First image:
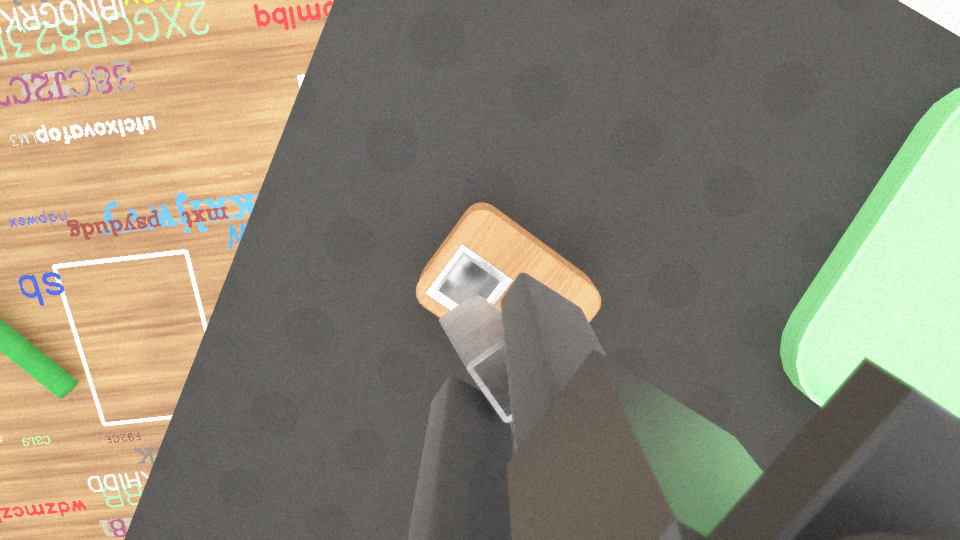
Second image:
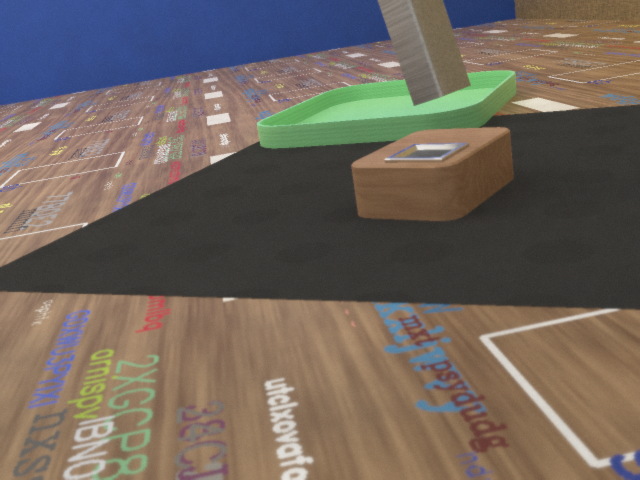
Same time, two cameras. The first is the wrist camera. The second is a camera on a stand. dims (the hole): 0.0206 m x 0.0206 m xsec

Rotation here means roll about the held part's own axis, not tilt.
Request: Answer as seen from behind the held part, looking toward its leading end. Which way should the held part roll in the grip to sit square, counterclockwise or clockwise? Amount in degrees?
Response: 24 deg counterclockwise
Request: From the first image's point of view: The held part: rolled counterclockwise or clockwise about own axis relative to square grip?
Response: clockwise
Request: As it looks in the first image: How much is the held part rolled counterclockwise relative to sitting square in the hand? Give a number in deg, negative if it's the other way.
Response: -24
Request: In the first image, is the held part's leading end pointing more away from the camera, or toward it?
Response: away
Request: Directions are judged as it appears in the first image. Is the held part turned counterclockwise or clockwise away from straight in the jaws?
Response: clockwise
